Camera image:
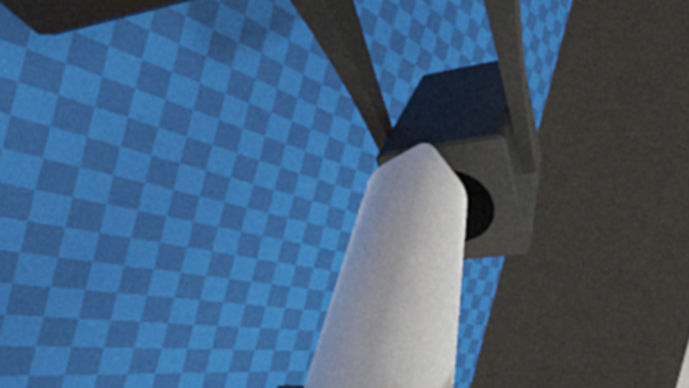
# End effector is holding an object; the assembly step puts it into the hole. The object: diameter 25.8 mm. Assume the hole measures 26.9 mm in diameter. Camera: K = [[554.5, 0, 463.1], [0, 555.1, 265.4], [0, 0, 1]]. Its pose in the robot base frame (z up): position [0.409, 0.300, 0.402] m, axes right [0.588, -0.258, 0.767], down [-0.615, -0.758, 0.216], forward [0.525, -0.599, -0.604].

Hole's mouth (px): (451, 207)
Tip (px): (425, 153)
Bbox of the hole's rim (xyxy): [409, 169, 494, 241]
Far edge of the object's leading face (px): (421, 162)
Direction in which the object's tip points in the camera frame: [0.05, -0.67, 0.74]
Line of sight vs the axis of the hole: 36°
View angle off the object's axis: 32°
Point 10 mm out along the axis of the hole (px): (445, 226)
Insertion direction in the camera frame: [0.17, -0.65, 0.75]
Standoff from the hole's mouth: 2.3 mm
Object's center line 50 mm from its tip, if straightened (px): (375, 266)
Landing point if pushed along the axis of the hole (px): (426, 149)
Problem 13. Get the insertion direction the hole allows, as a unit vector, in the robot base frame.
[0.89, 0.00, -0.46]
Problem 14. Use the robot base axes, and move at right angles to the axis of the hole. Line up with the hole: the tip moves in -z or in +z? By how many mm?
+z, 1.5 mm
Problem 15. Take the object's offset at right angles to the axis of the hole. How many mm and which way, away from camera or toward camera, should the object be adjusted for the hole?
16.2 mm away from the camera.
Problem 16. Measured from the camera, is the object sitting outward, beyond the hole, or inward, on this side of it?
Inward
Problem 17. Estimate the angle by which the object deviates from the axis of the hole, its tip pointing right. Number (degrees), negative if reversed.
-7
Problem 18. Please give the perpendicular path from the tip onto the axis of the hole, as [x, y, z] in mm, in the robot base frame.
[0.8, -20.8, 1.5]
